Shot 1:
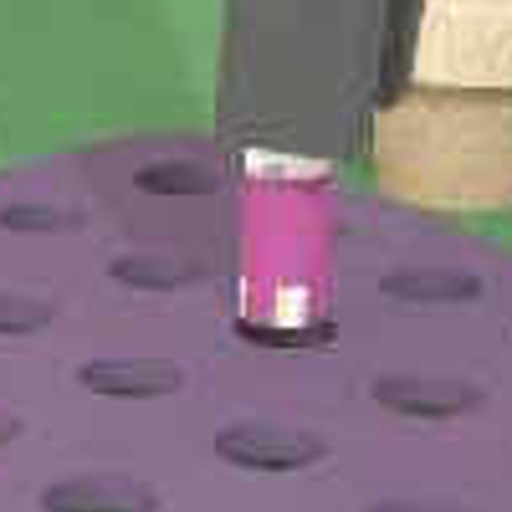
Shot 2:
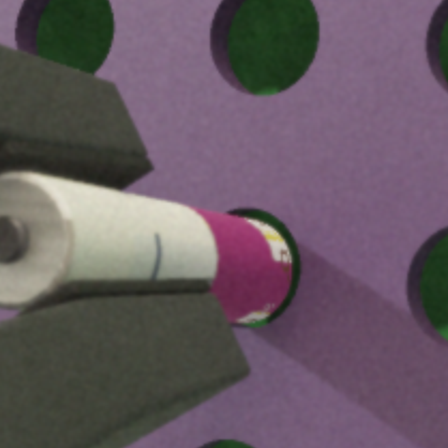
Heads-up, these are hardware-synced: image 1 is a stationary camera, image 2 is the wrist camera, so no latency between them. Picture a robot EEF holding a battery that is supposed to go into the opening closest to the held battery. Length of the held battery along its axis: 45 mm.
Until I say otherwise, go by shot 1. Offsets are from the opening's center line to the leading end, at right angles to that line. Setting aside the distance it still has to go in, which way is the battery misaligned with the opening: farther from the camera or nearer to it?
Farther

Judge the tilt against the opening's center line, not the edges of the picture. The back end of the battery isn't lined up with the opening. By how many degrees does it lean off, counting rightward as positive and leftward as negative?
-2°

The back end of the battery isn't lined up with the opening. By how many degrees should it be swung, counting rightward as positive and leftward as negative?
+2°

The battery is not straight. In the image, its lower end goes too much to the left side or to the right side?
right
